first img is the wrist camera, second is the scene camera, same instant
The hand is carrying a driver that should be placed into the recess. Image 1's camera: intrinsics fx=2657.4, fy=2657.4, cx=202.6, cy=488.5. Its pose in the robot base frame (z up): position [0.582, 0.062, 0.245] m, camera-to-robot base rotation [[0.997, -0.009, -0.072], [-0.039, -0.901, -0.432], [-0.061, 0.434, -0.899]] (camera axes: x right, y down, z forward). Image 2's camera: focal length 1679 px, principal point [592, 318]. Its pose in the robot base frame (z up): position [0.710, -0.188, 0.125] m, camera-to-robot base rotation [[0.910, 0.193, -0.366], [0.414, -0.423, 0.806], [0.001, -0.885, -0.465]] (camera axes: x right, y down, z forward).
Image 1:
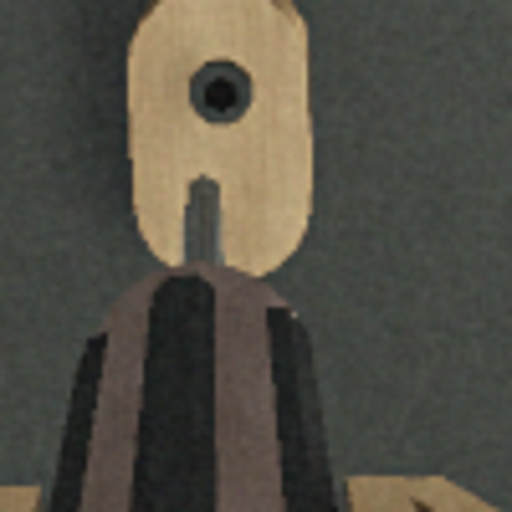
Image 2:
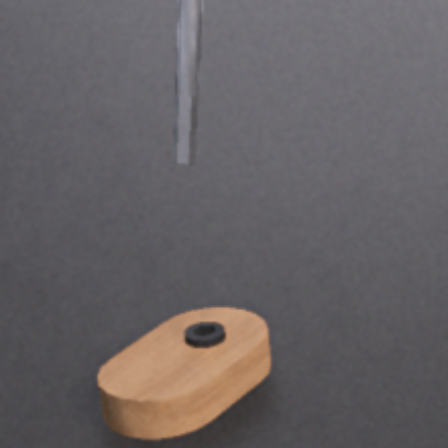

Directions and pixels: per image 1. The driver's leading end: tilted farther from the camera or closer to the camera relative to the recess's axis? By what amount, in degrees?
Farther, 10°

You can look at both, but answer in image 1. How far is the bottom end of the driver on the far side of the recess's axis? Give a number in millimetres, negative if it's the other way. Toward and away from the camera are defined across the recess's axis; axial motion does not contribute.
0

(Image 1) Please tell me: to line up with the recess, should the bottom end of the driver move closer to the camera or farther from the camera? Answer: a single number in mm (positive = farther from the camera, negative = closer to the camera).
0

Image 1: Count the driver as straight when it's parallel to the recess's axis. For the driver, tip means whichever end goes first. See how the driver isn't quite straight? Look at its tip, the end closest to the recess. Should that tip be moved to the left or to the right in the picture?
Right

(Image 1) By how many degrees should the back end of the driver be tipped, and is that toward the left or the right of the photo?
2°, toward the left.

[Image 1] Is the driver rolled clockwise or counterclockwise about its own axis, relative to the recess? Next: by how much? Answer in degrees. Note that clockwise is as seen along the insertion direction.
Can't tell exactly from this view: probably between 17° clockwise and 14° counterclockwise. I'd look again from closer, or from another side.
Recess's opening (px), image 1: [220, 94]
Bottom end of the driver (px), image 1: [203, 192]
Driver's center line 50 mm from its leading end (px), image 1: [201, 324]
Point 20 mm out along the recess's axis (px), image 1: [208, 164]
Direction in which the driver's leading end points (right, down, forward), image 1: [0.00, -0.28, 0.96]
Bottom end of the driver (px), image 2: [183, 162]
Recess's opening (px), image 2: [204, 330]
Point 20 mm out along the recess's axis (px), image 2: [189, 207]
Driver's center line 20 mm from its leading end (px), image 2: [189, 21]
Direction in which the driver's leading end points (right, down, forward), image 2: [-0.13, 0.93, 0.35]
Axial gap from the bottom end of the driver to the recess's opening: 27 mm
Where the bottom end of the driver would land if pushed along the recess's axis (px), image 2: [204, 331]
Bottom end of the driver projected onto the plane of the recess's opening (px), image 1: [220, 95]
